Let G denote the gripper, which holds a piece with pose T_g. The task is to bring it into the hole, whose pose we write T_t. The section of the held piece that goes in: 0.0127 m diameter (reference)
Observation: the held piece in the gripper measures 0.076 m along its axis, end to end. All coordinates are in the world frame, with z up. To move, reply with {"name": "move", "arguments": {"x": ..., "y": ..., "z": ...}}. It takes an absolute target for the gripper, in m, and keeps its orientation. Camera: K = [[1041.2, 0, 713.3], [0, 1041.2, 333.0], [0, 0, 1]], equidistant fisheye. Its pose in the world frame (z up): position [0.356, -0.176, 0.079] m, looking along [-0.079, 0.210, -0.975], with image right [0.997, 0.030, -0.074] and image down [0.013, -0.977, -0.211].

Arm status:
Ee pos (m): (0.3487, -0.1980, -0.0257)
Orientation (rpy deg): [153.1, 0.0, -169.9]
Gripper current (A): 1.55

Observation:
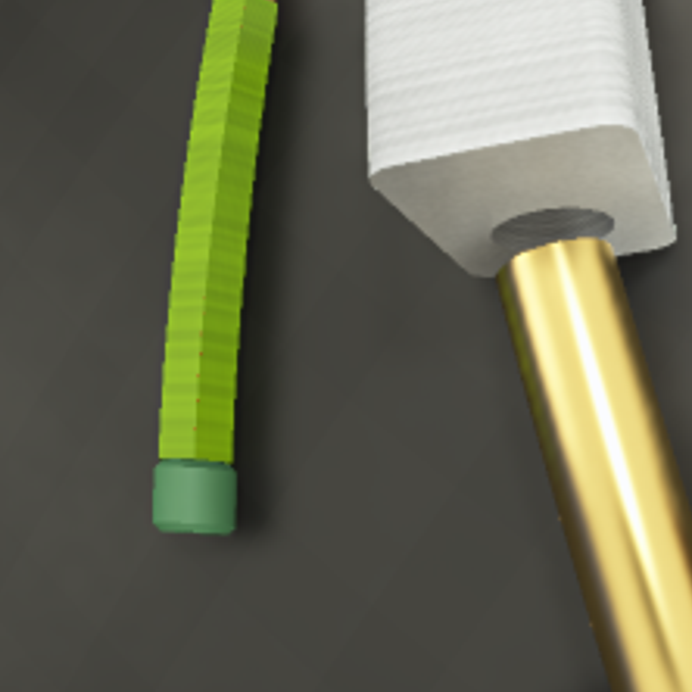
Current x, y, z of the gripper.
(0.3487, -0.1980, -0.0257)
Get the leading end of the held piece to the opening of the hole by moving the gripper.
{"name": "move", "arguments": {"x": 0.3480, "y": -0.1940, "z": -0.0268}}
